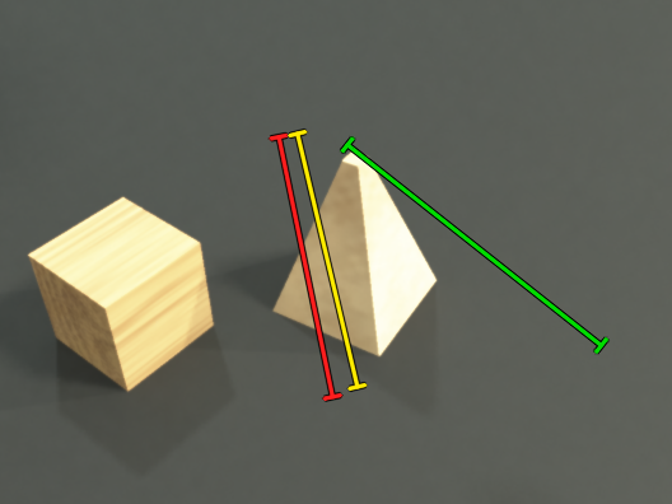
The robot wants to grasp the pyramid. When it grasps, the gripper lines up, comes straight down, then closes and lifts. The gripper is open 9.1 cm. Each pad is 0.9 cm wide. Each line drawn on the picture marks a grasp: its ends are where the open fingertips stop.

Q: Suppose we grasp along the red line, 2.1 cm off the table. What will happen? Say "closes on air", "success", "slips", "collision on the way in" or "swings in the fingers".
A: slips
